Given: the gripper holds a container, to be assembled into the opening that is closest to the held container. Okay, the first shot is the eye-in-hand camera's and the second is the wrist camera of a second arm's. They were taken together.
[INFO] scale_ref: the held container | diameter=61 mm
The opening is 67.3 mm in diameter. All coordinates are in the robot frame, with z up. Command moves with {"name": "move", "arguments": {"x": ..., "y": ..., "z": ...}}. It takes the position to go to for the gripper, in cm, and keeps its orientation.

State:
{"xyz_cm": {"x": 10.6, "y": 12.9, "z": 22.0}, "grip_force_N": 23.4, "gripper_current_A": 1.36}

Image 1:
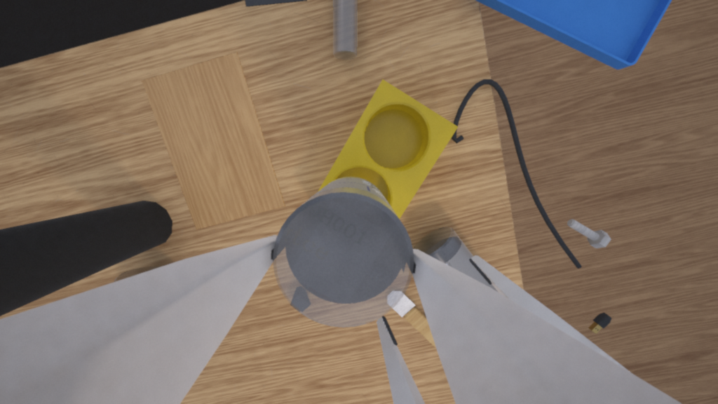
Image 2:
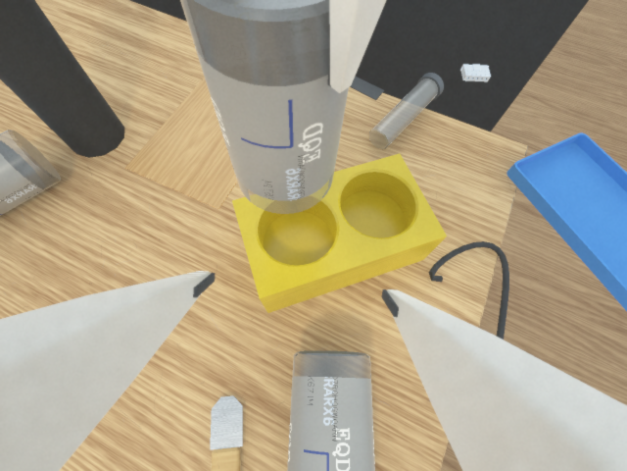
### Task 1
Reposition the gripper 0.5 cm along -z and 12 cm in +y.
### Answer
{"name": "move", "arguments": {"x": 10.6, "y": 24.9, "z": 21.5}}
